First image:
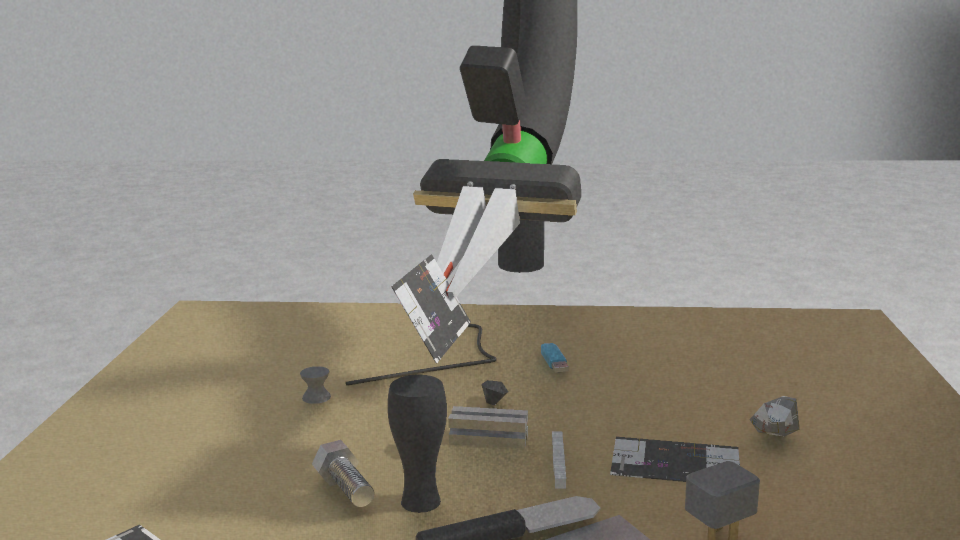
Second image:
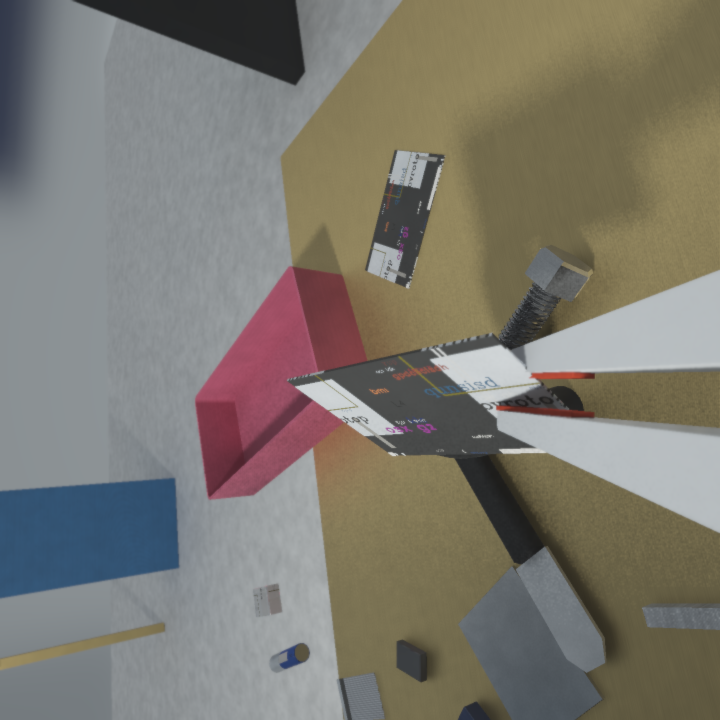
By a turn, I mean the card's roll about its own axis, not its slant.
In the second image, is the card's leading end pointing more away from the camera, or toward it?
Away
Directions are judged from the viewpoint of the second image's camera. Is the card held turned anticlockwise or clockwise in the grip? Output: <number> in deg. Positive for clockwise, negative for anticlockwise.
+31
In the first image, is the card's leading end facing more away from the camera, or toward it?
Toward
